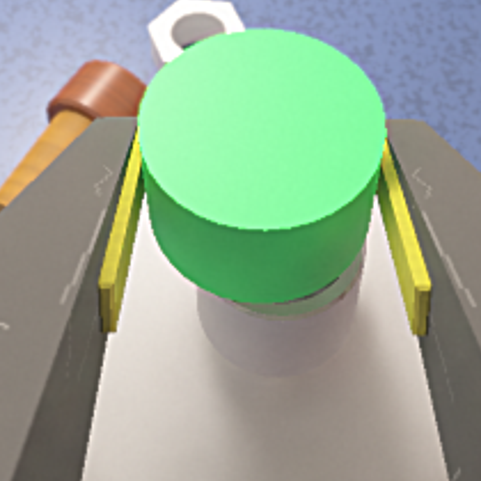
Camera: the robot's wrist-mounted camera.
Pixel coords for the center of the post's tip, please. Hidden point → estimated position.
(279, 235)

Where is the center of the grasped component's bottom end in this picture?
(259, 199)

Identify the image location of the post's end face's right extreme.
(363, 240)

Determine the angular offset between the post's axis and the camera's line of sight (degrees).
31°

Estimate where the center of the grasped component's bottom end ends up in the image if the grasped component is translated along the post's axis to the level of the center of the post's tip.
(258, 240)

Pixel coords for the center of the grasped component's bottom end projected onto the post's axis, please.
(282, 193)

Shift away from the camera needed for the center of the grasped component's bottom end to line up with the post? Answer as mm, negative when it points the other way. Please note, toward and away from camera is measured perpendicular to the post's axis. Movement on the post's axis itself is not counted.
0.9

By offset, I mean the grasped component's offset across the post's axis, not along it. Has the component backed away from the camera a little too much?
No

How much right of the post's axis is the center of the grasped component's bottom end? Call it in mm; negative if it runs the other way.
-2.5

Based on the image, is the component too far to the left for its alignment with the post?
Yes
